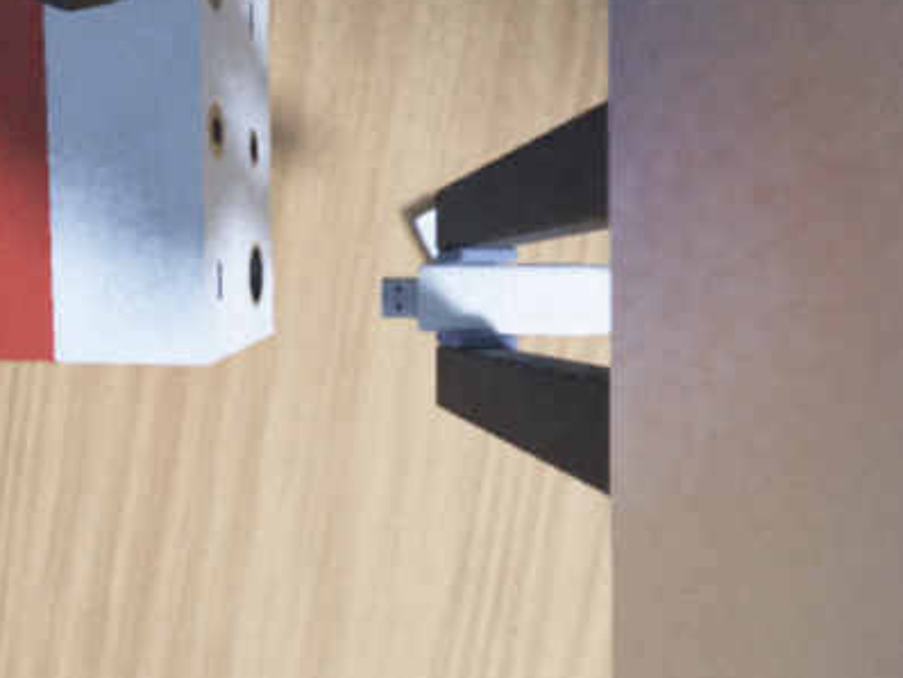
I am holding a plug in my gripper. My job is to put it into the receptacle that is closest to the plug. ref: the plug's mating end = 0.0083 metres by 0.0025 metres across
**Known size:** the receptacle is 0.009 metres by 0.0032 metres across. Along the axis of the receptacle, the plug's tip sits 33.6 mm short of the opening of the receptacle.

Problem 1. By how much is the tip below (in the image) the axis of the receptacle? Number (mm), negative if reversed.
3.7

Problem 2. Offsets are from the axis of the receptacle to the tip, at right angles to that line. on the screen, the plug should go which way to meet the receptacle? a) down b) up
b

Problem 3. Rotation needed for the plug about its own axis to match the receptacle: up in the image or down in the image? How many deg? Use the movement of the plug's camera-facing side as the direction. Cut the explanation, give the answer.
4° down

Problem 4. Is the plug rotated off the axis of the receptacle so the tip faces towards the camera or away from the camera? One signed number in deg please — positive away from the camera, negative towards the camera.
-3

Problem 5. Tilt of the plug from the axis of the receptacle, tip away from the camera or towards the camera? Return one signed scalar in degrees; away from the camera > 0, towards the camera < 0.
-3

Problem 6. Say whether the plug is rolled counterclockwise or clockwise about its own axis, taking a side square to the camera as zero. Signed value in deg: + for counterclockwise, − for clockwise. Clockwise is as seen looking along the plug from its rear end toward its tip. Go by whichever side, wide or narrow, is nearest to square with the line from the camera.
0

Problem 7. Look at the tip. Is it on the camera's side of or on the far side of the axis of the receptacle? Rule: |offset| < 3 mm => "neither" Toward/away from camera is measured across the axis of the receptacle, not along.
neither

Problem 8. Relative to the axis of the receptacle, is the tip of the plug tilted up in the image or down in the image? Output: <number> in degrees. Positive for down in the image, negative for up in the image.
0

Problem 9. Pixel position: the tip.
(381, 297)

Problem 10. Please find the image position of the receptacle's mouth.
(219, 280)

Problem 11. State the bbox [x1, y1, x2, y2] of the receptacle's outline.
[217, 259, 222, 301]

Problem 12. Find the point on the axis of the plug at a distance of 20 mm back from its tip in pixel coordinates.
(487, 298)

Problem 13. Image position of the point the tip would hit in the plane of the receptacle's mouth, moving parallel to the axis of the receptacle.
(219, 298)
